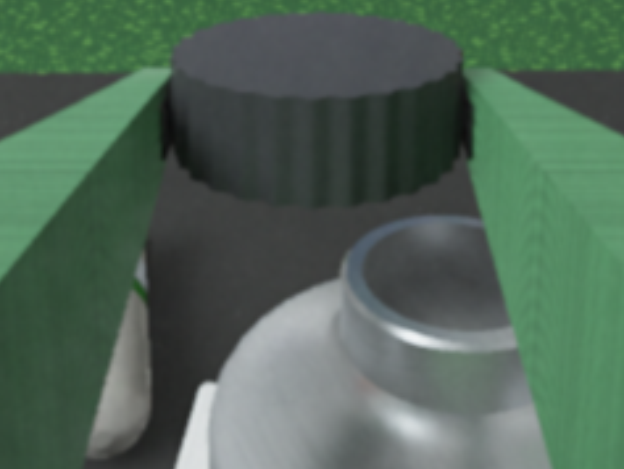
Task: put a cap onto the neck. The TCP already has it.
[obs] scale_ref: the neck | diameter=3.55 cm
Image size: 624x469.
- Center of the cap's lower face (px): (317, 142)
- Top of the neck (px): (455, 271)
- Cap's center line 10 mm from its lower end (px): (317, 77)
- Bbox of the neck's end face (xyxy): [346, 215, 570, 343]
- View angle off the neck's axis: 58 degrees
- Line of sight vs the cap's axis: 67 degrees
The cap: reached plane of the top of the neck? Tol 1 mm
No
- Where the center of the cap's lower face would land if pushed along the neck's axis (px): (317, 277)
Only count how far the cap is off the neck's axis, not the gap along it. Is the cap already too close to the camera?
Yes
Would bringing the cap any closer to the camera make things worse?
Yes
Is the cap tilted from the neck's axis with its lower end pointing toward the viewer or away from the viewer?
Toward
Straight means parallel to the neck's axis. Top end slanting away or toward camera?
away
